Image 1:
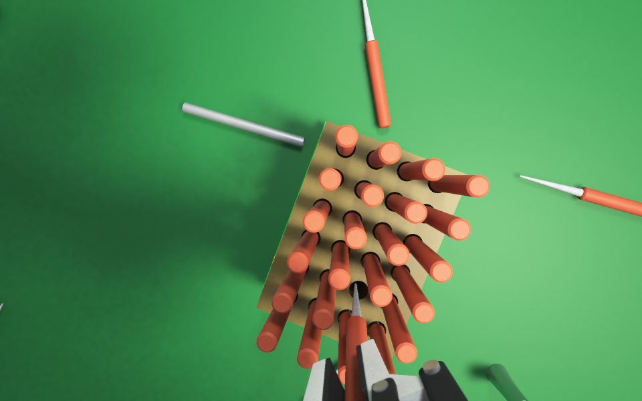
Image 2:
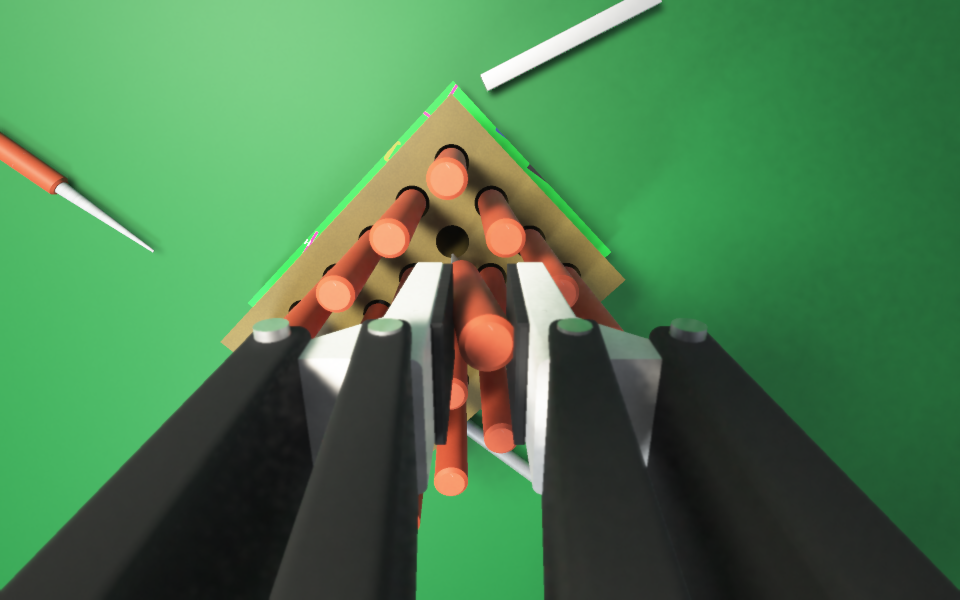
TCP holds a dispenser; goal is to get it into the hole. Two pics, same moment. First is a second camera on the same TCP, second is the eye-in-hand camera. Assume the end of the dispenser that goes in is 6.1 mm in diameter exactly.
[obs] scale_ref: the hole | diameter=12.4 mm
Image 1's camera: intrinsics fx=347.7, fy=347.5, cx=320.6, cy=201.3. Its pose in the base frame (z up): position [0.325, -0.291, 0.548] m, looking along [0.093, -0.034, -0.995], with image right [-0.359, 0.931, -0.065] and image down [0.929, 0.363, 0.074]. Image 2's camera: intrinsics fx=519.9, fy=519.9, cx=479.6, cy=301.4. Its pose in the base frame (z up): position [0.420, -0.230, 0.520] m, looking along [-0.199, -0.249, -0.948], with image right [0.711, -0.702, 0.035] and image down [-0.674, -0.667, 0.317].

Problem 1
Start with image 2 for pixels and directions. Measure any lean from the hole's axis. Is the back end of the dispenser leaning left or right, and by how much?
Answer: Right, 4°

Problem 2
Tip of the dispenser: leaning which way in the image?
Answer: Left

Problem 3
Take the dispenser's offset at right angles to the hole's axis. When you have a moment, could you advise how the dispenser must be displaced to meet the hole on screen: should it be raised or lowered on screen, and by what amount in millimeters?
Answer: Raised, 4.7 mm

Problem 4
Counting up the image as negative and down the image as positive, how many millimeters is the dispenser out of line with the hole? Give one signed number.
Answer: +4.7 mm

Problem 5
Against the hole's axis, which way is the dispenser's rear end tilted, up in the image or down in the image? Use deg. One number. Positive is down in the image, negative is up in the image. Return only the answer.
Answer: -6

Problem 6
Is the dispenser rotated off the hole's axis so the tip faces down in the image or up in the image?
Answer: Down

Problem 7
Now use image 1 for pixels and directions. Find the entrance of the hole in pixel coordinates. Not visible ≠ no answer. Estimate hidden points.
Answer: (358, 290)

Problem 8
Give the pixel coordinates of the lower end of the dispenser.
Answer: (355, 284)

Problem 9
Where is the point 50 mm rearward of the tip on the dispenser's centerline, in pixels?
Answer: (356, 327)

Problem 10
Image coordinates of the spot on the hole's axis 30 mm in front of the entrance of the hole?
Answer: (360, 308)

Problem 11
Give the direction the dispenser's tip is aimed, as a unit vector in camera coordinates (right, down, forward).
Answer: [0.09, -0.19, 0.98]

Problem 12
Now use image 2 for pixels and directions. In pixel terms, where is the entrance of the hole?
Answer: (452, 241)

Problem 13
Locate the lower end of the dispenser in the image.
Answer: (452, 255)

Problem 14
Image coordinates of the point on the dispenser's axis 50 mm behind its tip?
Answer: (462, 279)

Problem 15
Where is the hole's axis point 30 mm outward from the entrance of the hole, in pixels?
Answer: (451, 261)

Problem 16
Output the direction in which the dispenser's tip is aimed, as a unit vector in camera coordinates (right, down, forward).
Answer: [-0.10, -0.22, 0.97]

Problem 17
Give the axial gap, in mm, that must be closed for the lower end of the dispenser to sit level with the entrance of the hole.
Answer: 1.7 mm

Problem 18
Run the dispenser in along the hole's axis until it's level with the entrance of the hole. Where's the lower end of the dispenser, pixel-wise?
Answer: (452, 254)

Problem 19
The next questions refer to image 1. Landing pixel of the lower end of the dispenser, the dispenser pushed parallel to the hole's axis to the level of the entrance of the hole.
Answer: (355, 283)

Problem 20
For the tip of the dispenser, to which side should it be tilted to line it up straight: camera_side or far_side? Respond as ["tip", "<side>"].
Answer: ["tip", "far_side"]

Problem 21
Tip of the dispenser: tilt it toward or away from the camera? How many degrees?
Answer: Away, 7°

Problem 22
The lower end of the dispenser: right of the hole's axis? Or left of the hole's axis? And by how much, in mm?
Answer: Left, 1.5 mm

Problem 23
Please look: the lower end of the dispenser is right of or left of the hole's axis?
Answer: Left
